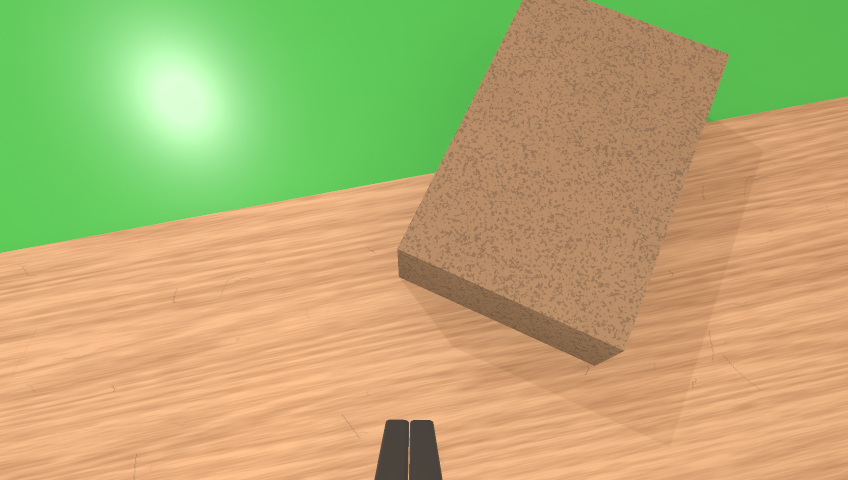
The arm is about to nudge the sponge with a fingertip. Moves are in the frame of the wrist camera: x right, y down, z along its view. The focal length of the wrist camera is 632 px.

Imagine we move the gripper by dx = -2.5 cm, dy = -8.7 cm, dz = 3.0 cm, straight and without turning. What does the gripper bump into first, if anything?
Nothing

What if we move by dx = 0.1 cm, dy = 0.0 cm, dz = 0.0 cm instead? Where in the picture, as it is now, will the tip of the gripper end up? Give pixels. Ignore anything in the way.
[412, 458]
